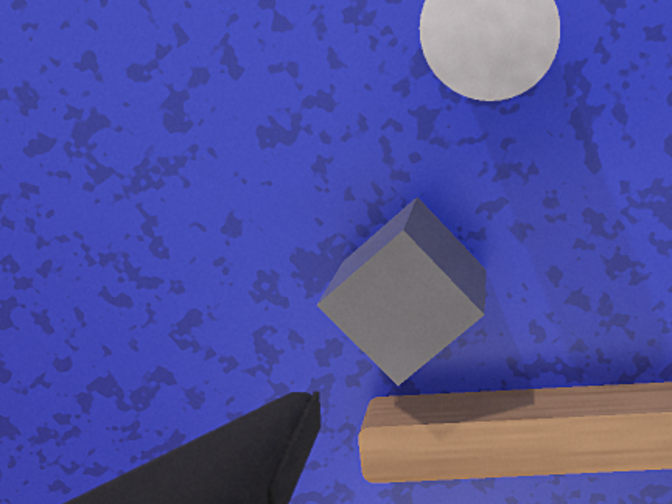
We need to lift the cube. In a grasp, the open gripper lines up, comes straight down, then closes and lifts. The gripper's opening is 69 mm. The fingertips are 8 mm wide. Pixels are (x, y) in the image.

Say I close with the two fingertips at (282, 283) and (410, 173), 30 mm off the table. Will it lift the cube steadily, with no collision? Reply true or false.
false
